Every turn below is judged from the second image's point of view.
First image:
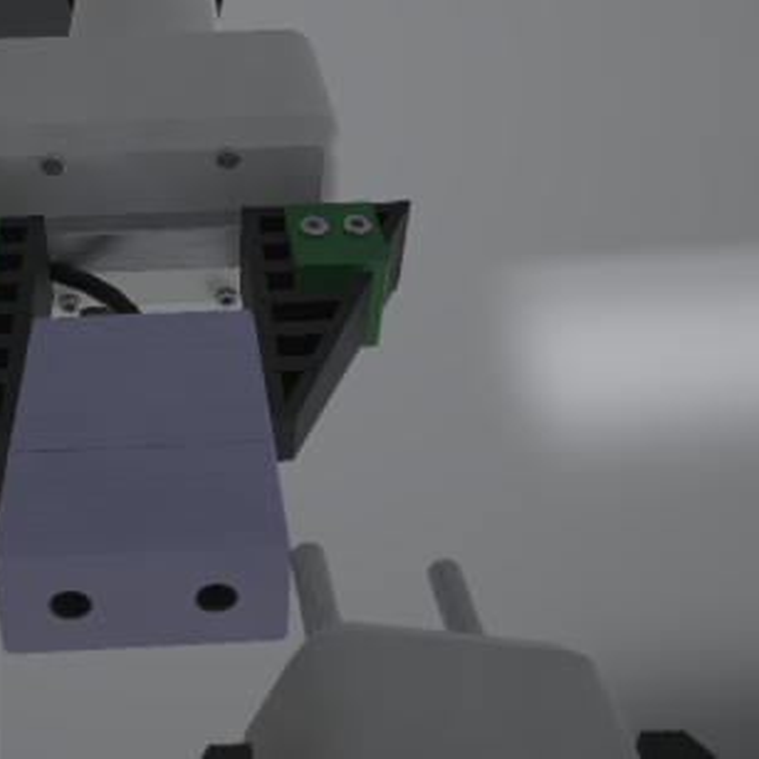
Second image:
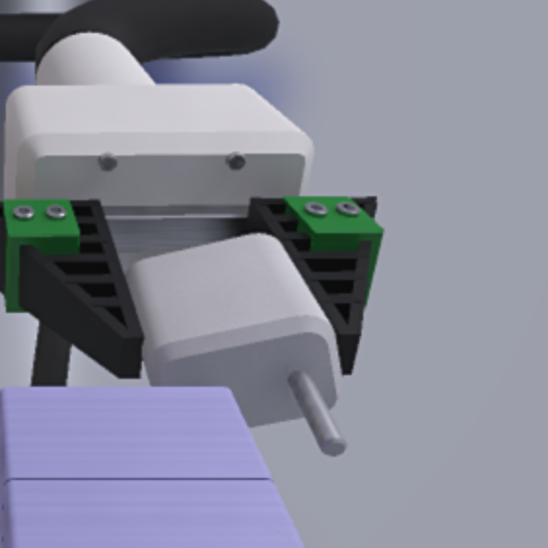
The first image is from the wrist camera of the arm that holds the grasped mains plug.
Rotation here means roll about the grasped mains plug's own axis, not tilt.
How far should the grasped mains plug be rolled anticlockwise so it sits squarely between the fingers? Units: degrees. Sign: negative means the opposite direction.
-19
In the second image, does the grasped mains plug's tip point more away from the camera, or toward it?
toward
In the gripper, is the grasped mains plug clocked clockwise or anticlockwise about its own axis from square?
anticlockwise
